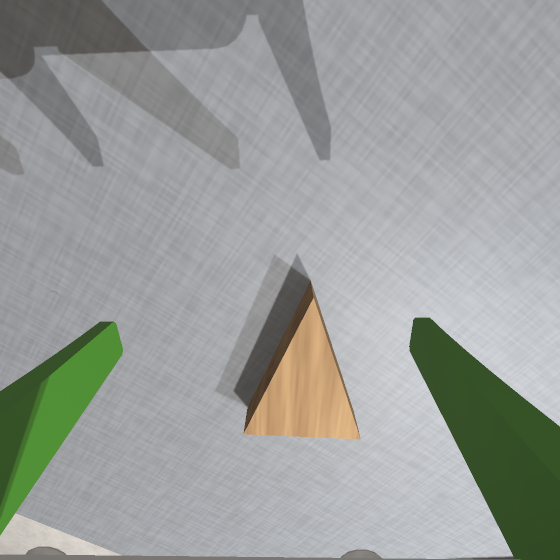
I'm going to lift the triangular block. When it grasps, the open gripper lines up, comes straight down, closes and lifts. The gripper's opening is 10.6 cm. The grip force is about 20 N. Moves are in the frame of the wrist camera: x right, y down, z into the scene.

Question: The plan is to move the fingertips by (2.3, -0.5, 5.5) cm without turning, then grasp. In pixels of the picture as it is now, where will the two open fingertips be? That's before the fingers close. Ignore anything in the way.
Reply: (213, 308) and (413, 306)

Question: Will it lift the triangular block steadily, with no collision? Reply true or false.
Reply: false

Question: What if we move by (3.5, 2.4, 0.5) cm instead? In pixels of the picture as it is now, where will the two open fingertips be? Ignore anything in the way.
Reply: (217, 397) and (499, 396)

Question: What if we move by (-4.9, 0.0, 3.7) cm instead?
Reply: (56, 323) and (276, 320)

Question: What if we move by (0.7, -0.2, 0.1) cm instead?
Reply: (139, 330) and (428, 326)

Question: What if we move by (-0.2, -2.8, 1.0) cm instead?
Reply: (127, 262) and (396, 257)

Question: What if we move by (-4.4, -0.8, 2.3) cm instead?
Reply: (46, 308) and (287, 305)

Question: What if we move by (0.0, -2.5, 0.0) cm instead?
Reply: (119, 268) and (411, 263)
